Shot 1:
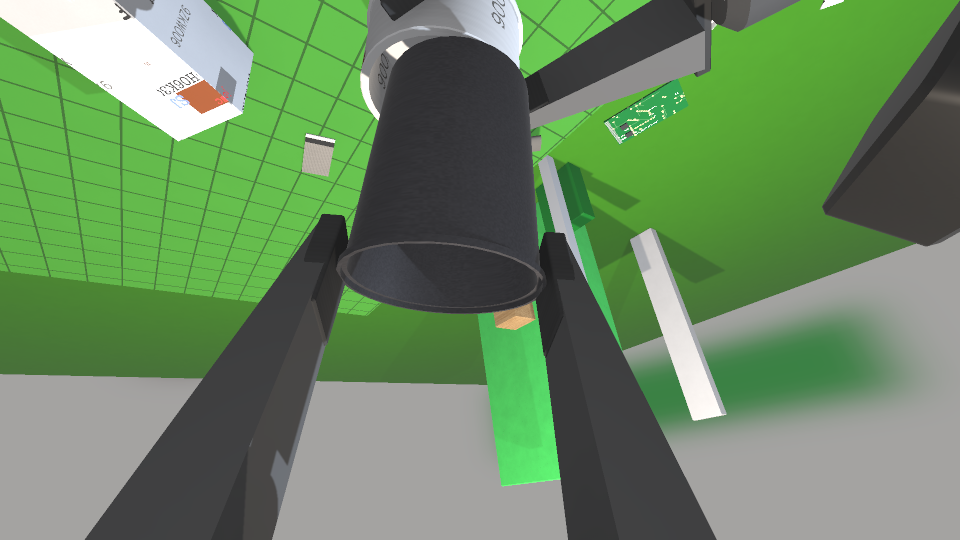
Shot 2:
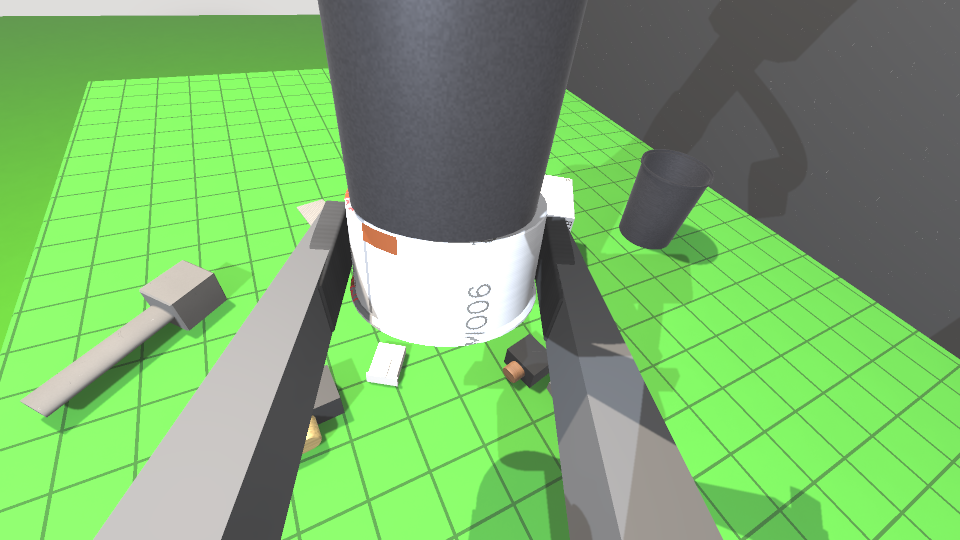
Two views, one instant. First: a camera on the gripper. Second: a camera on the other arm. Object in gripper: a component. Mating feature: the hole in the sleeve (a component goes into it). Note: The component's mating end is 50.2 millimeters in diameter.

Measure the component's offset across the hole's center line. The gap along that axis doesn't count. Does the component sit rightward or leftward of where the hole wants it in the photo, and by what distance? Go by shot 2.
Leftward, 1 mm
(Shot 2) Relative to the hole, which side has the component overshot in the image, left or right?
Left
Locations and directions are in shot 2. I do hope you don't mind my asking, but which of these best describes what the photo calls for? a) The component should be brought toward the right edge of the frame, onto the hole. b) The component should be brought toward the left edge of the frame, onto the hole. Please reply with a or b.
a
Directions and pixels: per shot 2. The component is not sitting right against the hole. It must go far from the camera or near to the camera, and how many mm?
Far from the camera, by 7 mm.
